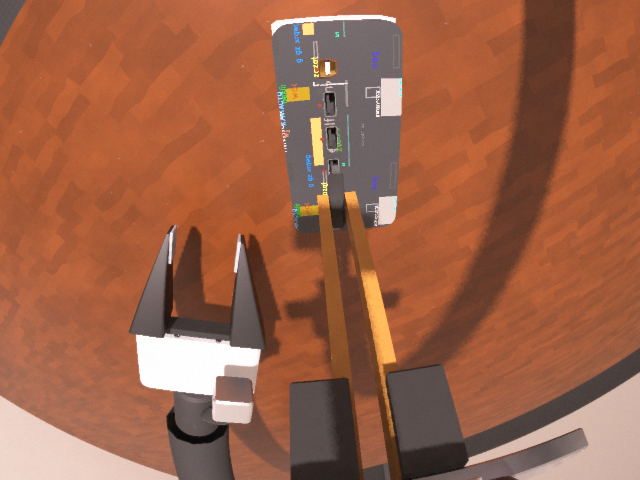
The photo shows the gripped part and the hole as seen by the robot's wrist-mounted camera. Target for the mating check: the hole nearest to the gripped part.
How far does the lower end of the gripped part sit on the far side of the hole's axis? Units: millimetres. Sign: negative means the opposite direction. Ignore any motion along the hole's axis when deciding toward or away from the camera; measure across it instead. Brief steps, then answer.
Leading end at (336, 174), hole at (333, 169)
Gap along the axis ≈ 8.1 mm
Pushed straight in, it lands at (335, 168)
Its miss has a component of 1.3 px closer to the camera
Scale that way ≈ 1.55 px/mm
Offset = 1.3 / 1.55 = 0.8 mm
Answer: -0.8

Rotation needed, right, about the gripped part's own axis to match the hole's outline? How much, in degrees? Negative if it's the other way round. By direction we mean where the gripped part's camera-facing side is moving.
2

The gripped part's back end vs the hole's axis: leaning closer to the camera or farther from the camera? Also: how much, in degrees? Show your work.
Leading end at (336, 174)
30 mm back along its center line: (337, 208)
If it were straight, that would be at (342, 204)
The difference has a component of 2.8 px farther from the camera
At about 1.74 px/mm, that's 2.8 / 1.74 = 1.6 mm
Its back end leans asin(1.6 / 30) = 3° that way, so its leading end points closer to the camera
Answer: 3 degrees farther

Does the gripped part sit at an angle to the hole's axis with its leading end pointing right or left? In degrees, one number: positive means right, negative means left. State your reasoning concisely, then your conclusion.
Leading end at (336, 174)
30 mm back along its center line: (337, 208)
If it were straight, that would be at (342, 204)
The difference has a component of 5.7 px left
At about 2.1 px/mm, that's 5.7 / 2.1 = 2.7 mm
Its back end leans asin(2.7 / 30) = 5° that way, so its leading end points right
Answer: 5

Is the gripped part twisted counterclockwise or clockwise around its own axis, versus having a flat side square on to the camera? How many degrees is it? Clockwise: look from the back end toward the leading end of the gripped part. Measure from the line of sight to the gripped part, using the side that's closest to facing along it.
3 degrees counterclockwise

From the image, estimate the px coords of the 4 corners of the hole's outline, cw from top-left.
(328, 159), (337, 159), (338, 179), (329, 179)

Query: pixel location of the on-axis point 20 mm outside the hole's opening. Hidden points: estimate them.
(337, 187)

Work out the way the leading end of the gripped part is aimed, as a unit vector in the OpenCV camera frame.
[0.03, -0.68, 0.73]

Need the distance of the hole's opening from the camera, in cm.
19.8 cm

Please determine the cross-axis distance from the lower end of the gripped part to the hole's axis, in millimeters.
1.3
